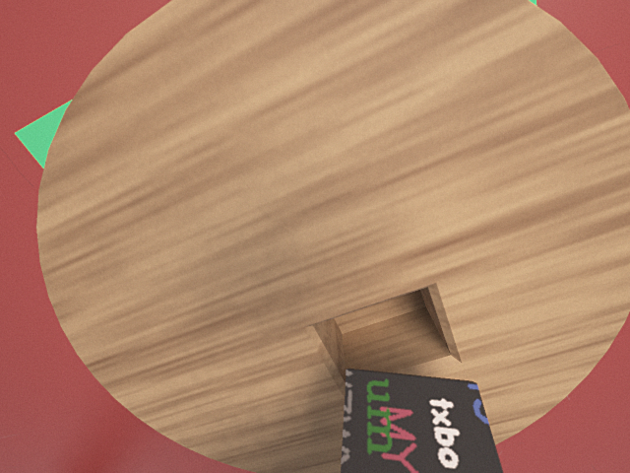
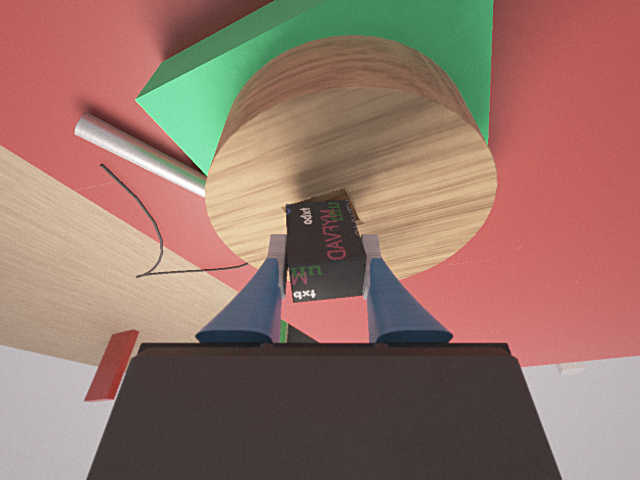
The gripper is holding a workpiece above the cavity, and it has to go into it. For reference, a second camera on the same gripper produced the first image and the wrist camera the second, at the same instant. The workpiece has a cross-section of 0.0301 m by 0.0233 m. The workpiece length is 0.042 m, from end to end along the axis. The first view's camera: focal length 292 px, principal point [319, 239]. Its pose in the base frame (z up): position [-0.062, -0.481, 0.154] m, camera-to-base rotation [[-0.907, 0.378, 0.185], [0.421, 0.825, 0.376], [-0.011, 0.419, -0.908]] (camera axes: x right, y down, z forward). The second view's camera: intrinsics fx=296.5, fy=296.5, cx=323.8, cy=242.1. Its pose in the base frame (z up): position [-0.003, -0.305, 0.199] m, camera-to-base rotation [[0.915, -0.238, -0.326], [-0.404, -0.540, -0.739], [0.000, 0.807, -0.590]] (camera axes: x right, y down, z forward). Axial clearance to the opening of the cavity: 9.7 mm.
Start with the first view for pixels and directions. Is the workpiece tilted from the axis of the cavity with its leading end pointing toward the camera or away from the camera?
Toward

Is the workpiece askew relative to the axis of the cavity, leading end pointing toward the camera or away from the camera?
Toward

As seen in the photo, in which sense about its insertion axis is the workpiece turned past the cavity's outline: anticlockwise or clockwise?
clockwise

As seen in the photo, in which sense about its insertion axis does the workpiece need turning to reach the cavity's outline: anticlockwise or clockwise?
anticlockwise

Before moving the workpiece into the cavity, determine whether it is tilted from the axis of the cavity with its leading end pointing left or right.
Right

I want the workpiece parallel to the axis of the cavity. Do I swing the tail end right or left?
Right

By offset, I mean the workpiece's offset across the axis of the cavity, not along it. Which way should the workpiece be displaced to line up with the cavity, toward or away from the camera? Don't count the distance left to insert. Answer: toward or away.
toward

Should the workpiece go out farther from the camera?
No
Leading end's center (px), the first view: [402, 395]
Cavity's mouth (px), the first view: [384, 345]
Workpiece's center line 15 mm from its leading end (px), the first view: [409, 464]
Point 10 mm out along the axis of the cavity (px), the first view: [392, 375]
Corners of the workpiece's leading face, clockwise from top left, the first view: [349, 368], [471, 380], [449, 418], [347, 406]
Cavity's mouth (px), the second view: [324, 215]
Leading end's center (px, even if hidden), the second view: [317, 220]
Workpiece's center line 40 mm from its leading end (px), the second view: [327, 278]
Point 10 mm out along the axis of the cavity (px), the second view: [324, 229]
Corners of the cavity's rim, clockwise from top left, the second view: [285, 208], [344, 190], [360, 222], [306, 236]
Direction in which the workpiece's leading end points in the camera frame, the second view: [-0.12, -0.65, 0.75]
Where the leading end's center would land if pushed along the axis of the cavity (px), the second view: [317, 206]
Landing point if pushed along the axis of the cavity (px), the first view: [394, 365]
